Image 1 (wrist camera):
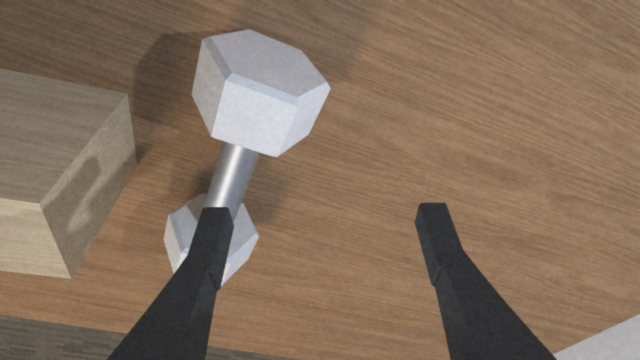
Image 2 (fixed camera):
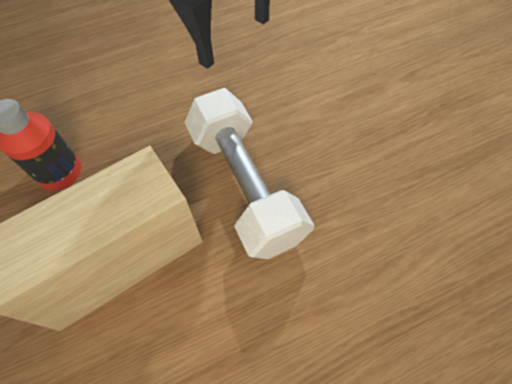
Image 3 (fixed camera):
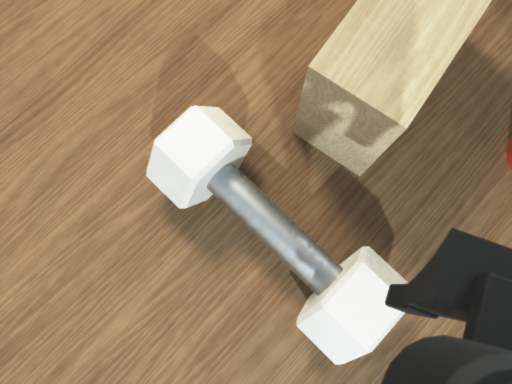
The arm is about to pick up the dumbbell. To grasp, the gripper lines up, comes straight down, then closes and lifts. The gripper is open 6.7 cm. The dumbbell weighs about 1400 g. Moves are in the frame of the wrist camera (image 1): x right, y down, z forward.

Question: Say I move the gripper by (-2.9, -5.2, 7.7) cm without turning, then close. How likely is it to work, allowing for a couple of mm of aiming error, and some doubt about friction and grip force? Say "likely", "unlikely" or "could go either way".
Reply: could go either way

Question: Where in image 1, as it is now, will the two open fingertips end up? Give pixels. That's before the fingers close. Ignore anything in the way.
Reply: (215, 114) and (330, 111)

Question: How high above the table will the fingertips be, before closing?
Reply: 2.7 cm

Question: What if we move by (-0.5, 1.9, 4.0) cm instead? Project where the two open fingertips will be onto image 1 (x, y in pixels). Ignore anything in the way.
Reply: (242, 248) and (382, 246)

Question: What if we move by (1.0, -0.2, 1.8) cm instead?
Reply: (268, 206) and (429, 203)

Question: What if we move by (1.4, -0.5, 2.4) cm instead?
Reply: (278, 199) and (432, 196)

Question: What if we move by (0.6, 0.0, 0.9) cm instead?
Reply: (254, 214) and (426, 211)
